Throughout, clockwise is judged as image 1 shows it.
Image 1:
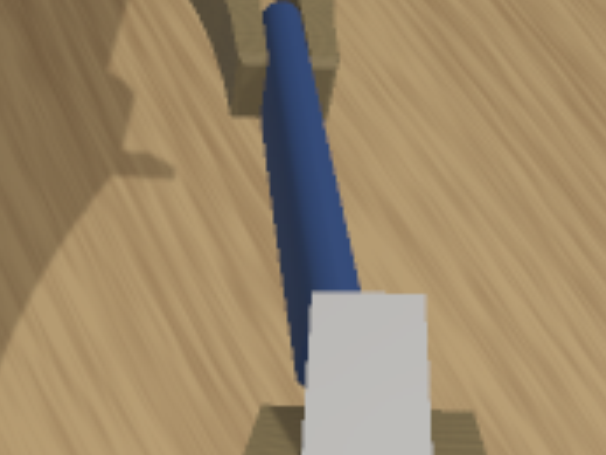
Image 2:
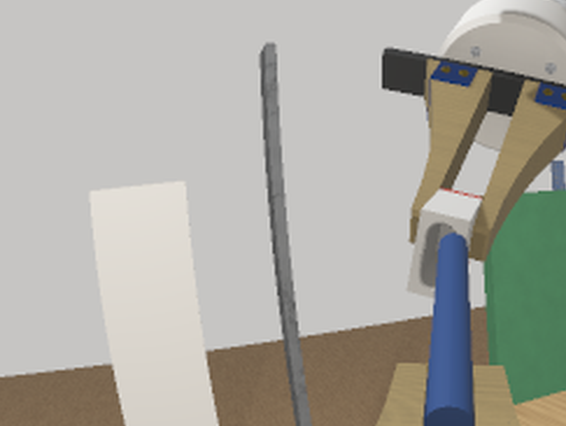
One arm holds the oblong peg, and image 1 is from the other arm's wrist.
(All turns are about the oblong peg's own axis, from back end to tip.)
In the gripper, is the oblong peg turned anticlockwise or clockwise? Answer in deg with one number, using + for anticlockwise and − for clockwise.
0
